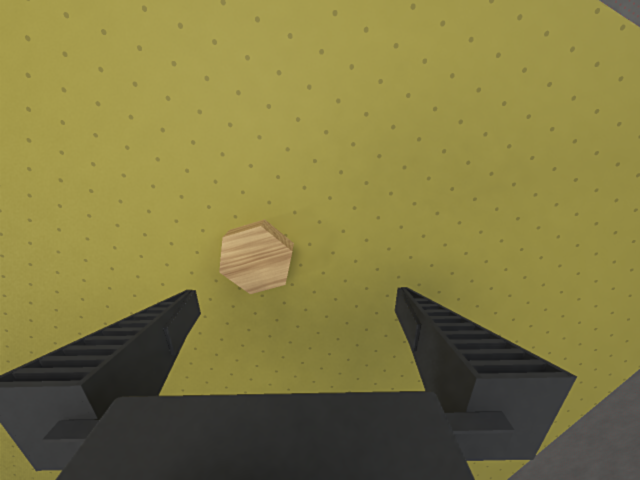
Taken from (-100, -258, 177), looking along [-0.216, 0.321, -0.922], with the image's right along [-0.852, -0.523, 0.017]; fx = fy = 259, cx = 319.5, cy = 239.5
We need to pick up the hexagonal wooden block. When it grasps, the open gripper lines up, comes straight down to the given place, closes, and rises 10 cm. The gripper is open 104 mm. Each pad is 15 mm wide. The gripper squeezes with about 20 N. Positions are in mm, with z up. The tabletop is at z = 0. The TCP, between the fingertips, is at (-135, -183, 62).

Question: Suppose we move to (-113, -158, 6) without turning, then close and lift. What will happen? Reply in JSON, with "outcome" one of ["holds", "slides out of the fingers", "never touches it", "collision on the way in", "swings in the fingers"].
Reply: {"outcome": "holds"}

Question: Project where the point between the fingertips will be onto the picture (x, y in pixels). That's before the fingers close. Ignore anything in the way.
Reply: (260, 265)

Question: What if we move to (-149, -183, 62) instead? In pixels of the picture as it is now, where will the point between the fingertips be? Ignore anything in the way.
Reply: (320, 311)

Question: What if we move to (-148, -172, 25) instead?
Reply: (310, 287)

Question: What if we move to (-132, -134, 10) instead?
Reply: (267, 303)

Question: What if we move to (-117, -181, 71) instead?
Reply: (264, 298)
